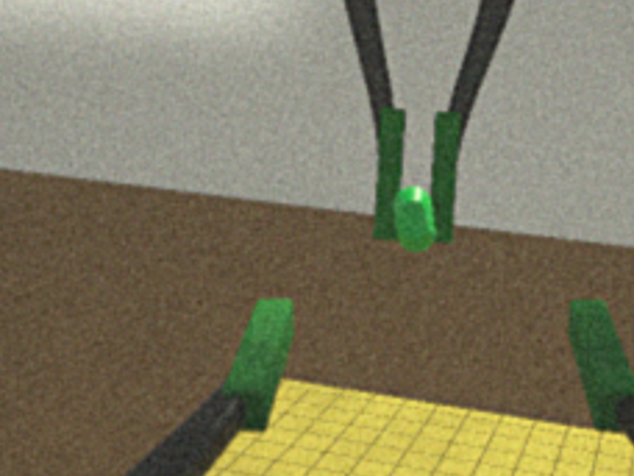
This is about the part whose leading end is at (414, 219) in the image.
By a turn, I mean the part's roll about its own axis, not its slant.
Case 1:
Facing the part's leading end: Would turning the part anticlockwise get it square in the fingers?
No

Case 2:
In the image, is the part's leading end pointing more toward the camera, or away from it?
Toward

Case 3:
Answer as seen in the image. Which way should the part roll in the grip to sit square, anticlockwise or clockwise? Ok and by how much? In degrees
Clockwise, 11°
